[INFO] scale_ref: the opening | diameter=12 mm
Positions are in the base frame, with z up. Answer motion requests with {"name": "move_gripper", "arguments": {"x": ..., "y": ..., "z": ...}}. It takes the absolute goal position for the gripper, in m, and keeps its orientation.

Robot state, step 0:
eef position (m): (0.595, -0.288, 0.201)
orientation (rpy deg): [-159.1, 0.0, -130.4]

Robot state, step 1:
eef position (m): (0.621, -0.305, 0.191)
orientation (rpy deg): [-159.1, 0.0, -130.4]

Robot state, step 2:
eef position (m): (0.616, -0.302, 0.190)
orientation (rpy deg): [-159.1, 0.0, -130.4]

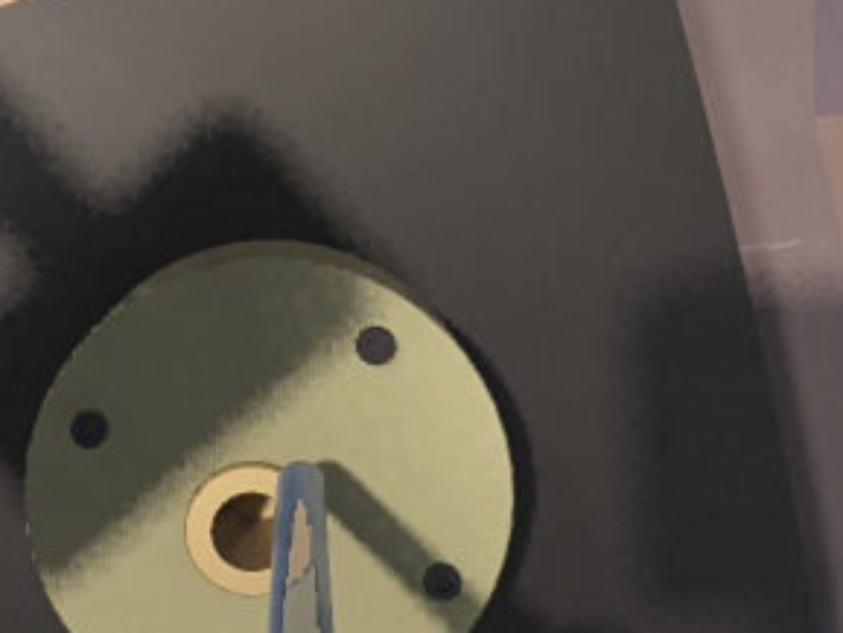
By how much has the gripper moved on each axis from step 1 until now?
(-0.005, 0.003, -0.001)
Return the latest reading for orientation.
[-159.1, 0.0, -130.4]
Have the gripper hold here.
{"name": "move_gripper", "arguments": {"x": 0.616, "y": -0.302, "z": 0.190}}
